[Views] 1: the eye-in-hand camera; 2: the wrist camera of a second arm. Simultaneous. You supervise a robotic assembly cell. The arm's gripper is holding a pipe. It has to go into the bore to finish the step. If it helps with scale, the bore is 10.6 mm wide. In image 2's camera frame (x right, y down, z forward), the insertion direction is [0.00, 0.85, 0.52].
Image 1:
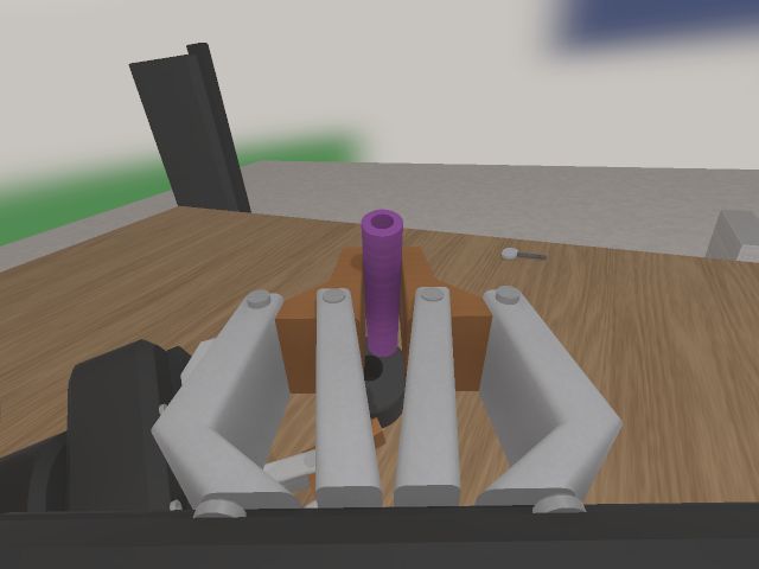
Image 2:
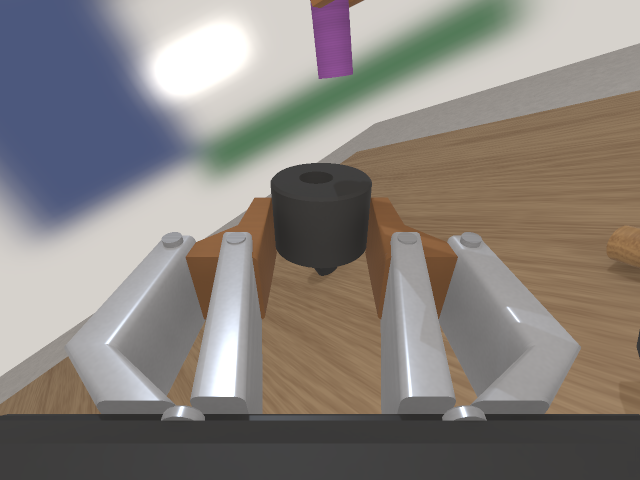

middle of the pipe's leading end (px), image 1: (382, 344)
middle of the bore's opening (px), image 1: (369, 367)
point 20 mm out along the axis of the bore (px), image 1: (367, 344)
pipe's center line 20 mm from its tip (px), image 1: (382, 303)
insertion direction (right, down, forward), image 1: [0.01, 0.57, 0.82]
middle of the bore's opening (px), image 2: (316, 177)
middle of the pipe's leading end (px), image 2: (335, 76)
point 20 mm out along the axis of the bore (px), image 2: (315, 108)
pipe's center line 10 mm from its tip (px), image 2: (332, 33)
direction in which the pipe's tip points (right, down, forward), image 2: [0.12, 0.87, 0.47]
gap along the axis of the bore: 28 mm
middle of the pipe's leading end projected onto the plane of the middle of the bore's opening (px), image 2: (333, 173)
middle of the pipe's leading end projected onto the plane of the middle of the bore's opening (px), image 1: (382, 377)
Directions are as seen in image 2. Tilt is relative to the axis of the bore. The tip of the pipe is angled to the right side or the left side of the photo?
It is angled to the right side.
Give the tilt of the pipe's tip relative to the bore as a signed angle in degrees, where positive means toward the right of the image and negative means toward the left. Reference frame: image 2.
+7°
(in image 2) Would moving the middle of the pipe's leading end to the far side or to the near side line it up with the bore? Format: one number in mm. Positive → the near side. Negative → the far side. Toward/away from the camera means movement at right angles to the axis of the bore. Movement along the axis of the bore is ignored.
+3
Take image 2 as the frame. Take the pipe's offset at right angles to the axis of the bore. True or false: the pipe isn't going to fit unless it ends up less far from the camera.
True
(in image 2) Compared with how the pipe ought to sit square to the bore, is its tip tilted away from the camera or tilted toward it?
Toward it
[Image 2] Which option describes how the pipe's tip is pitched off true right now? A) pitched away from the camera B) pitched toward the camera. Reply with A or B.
B
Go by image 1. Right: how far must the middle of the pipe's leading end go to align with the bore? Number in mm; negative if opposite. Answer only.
-5
